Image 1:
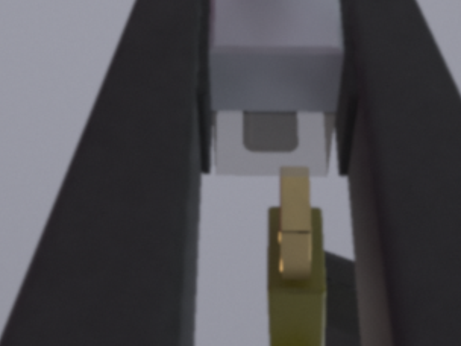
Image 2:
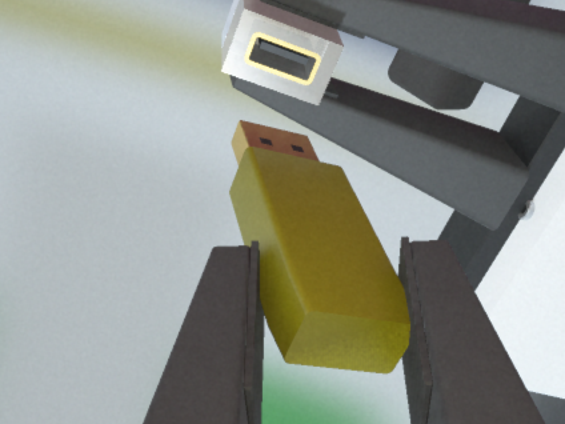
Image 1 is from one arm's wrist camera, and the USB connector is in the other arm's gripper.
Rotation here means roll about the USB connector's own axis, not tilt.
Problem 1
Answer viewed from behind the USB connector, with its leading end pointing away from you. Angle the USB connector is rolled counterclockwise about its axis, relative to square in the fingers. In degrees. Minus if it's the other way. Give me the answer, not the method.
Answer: -23
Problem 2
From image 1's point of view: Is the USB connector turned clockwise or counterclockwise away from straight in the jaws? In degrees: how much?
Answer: Counterclockwise, 23 deg
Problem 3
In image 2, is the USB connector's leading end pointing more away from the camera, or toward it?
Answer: Away
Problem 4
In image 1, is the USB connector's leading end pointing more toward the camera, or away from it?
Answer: Toward
